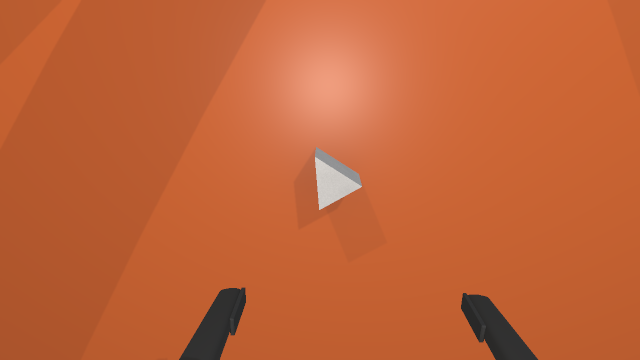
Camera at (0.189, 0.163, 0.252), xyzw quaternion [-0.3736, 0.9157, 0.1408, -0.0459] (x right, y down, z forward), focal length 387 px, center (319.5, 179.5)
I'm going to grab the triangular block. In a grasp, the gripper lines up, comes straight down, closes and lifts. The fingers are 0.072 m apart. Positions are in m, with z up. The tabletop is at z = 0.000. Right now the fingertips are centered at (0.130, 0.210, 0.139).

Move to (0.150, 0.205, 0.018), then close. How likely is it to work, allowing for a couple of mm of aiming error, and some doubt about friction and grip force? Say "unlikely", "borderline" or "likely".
borderline

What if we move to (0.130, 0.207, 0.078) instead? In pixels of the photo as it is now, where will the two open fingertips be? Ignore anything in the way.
(276, 217) and (425, 221)

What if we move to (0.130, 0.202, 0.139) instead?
(261, 279) and (480, 285)

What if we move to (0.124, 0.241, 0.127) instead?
(211, 334) and (397, 339)

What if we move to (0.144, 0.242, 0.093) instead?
(197, 259) and (353, 263)

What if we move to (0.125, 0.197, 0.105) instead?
(292, 234) and (466, 239)

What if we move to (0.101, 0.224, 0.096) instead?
(292, 297) and (447, 302)

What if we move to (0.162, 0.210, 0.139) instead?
(171, 233) and (396, 238)
